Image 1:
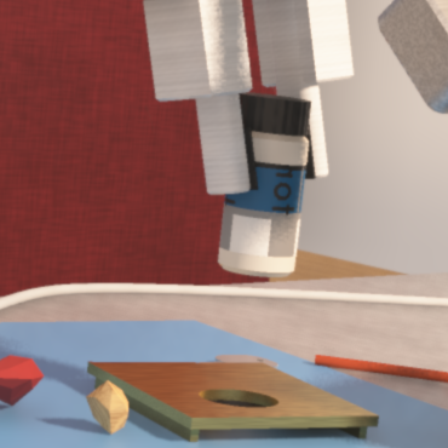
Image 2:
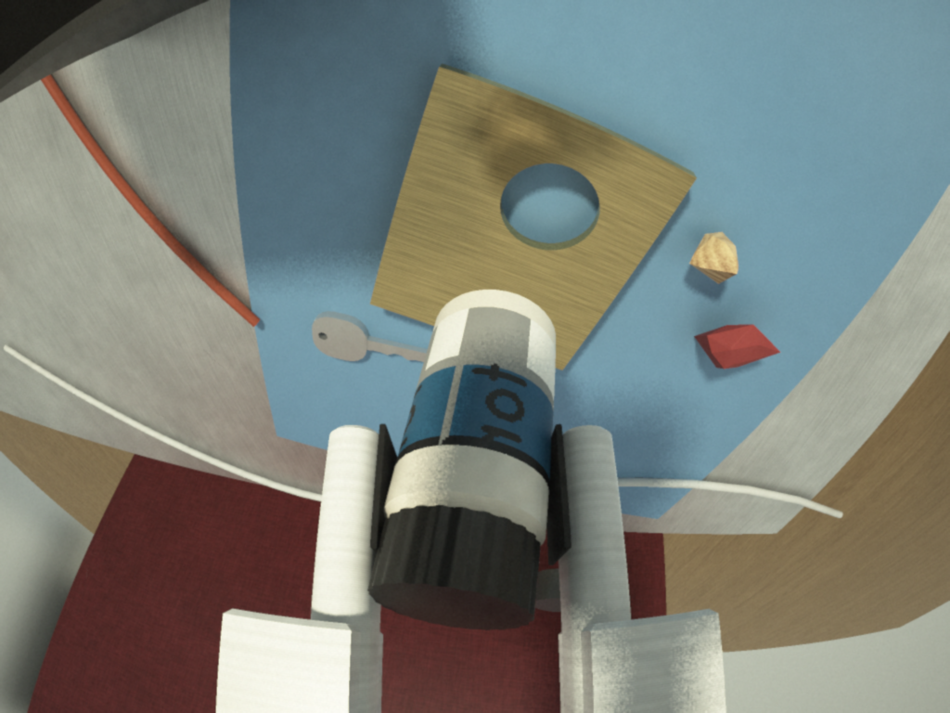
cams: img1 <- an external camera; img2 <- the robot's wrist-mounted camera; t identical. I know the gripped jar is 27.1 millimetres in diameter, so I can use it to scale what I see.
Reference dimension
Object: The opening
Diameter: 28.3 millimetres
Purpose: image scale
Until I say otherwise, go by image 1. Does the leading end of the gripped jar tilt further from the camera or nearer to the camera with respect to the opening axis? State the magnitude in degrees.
0°
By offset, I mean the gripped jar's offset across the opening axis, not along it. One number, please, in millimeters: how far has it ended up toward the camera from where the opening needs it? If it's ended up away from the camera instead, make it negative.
-13 mm
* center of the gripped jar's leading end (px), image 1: [255, 271]
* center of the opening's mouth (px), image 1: [238, 398]
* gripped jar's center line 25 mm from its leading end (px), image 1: [263, 201]
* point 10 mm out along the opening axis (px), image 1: [241, 370]
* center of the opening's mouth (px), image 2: [549, 209]
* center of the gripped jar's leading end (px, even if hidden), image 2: [495, 331]
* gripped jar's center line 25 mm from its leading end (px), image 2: [481, 421]
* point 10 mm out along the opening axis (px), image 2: [549, 226]
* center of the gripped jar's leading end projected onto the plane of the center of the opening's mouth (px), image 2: [511, 230]
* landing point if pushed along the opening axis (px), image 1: [242, 390]
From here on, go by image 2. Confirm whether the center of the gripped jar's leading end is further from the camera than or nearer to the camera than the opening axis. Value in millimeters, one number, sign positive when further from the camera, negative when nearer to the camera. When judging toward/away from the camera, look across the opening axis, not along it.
+8
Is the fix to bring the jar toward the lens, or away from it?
Toward the lens, 8 mm.
